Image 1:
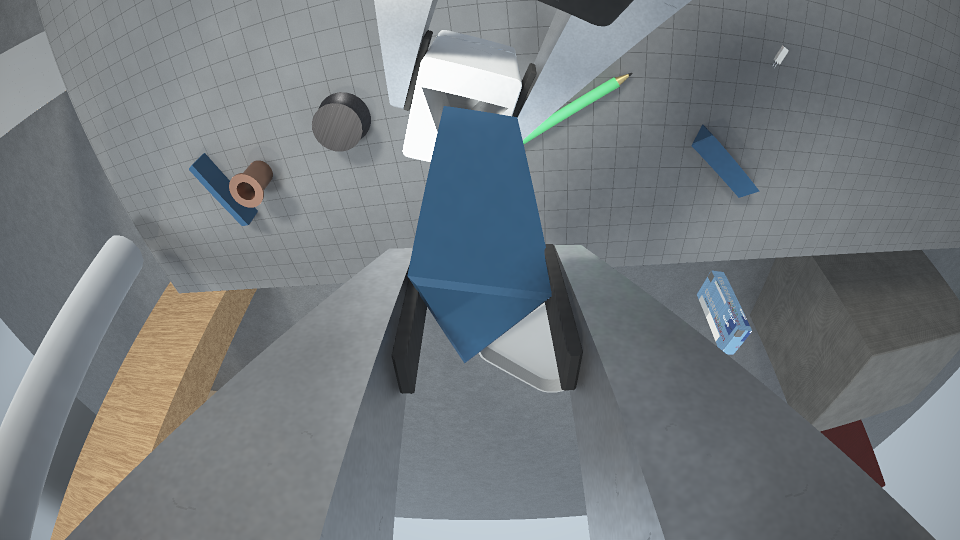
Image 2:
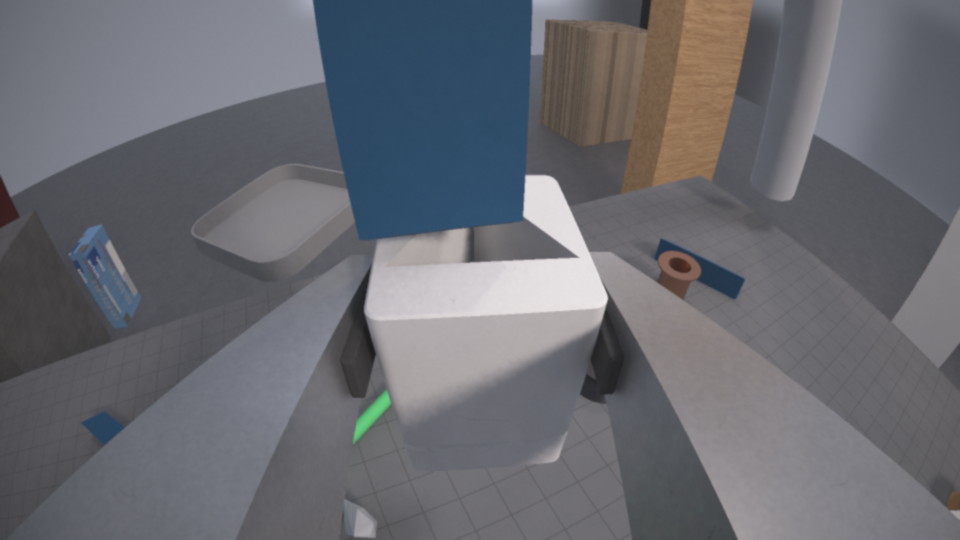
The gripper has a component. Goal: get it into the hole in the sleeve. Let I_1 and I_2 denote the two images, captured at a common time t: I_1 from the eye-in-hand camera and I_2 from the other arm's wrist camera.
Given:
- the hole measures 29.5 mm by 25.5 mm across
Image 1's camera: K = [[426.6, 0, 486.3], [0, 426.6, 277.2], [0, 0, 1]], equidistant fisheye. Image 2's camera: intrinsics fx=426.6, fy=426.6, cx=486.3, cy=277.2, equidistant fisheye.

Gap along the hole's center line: 4.3 mm
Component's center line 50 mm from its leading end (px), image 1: [476, 209]
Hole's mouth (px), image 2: [479, 229]
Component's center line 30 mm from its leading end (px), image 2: [422, 13]
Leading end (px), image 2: [438, 208]
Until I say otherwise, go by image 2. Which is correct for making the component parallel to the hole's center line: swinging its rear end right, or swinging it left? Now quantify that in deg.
Right, 1 degree
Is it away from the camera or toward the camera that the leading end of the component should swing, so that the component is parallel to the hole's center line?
Toward
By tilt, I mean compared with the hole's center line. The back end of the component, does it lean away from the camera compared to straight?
No
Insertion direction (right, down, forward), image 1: [0.02, -0.69, 0.72]
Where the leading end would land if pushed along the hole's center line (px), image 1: [477, 124]
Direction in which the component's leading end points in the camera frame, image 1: [-0.02, -0.66, 0.75]
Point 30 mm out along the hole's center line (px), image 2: [479, 42]
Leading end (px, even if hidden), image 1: [477, 129]
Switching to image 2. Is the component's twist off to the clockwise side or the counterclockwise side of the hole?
counterclockwise
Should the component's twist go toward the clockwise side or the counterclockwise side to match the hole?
clockwise
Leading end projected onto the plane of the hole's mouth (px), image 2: [439, 230]
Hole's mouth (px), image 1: [459, 119]
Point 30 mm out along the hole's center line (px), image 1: [451, 160]
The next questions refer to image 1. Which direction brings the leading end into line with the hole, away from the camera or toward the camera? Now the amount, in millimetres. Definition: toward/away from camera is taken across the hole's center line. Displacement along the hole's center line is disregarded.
Toward, 0.9 mm
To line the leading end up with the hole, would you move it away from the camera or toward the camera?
Toward
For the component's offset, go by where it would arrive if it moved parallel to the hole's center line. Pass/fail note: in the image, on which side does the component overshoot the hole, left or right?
Right
